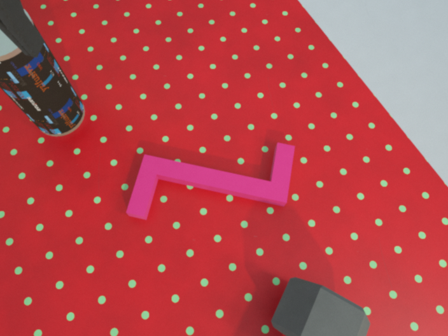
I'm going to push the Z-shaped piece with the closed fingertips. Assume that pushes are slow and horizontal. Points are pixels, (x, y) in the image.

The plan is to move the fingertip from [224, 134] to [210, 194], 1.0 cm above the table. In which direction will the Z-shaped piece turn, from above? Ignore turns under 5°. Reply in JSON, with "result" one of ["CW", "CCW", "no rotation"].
{"result": "no rotation"}
